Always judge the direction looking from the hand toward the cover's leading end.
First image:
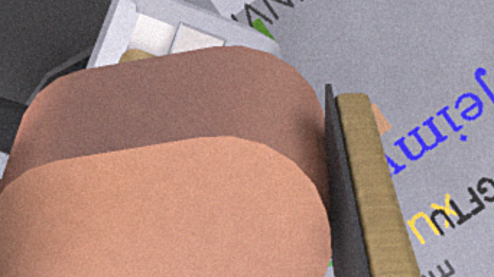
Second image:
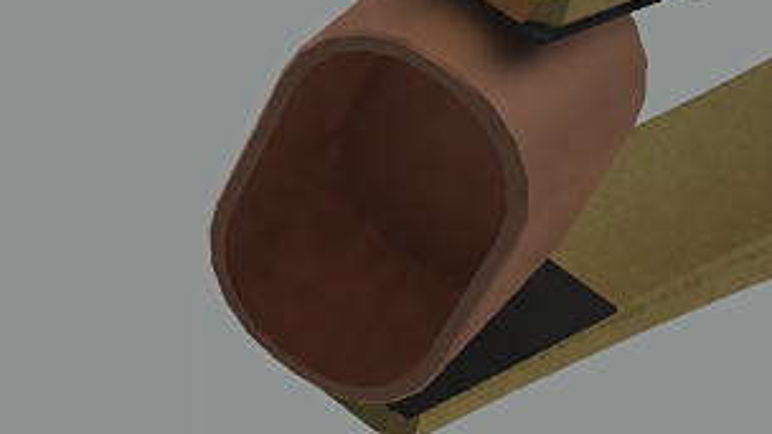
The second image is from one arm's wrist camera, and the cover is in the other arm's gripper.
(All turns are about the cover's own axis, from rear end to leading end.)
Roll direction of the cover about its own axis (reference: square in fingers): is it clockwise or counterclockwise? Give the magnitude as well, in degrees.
Counterclockwise, 11°
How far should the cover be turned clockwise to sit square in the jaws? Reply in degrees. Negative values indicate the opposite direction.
11
